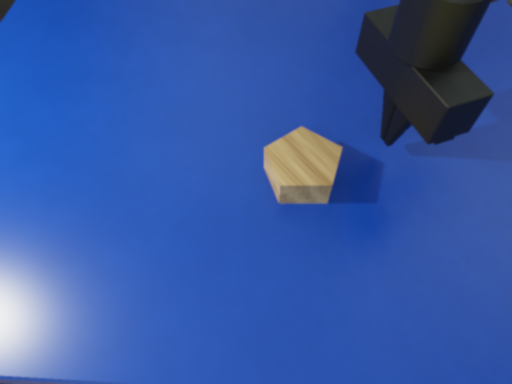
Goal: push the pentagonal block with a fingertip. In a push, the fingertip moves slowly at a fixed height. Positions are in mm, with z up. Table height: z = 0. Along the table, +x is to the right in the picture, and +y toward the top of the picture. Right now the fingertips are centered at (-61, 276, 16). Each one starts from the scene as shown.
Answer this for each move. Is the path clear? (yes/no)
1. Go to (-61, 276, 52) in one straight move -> yes
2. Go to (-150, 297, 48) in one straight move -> yes
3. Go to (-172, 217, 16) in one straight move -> no
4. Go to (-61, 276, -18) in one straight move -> no
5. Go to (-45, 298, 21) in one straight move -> yes
